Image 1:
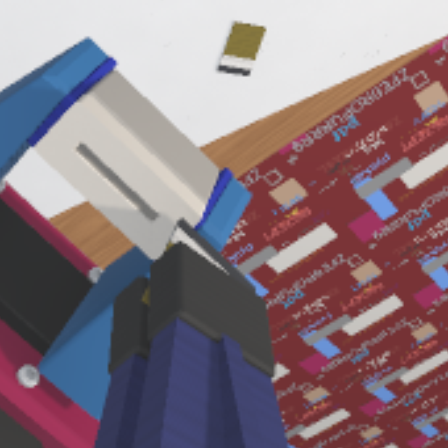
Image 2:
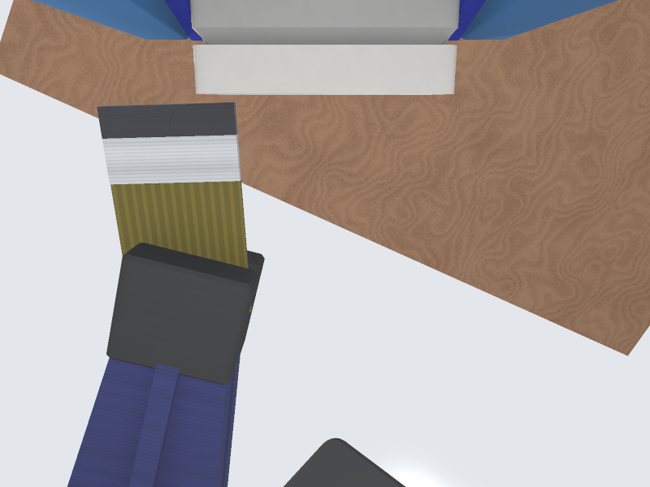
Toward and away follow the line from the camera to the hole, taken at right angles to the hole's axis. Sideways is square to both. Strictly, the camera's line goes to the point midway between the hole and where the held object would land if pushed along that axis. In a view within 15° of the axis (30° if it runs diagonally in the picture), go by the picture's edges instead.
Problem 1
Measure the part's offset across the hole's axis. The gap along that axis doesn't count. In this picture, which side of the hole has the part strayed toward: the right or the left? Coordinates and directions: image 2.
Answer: It has strayed toward the left.
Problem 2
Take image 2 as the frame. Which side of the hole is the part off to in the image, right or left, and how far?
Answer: Left, 19 mm
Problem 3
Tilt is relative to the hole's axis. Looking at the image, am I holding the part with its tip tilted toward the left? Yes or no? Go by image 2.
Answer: Yes
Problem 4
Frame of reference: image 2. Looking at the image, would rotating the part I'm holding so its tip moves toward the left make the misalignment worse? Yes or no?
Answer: Yes
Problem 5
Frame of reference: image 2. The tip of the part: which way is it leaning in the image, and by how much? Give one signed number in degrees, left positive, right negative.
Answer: 2°
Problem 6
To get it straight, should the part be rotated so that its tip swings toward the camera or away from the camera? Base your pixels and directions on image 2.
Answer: Away from the camera
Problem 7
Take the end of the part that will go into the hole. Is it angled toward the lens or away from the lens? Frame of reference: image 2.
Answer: Toward the lens
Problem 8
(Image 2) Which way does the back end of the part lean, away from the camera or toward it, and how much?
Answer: Away from the camera, 3 degrees.
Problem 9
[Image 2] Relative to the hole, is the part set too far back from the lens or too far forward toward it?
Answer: Too far back from the lens, 7 mm.
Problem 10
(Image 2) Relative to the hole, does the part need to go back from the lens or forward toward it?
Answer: Forward toward the lens, 7 mm.
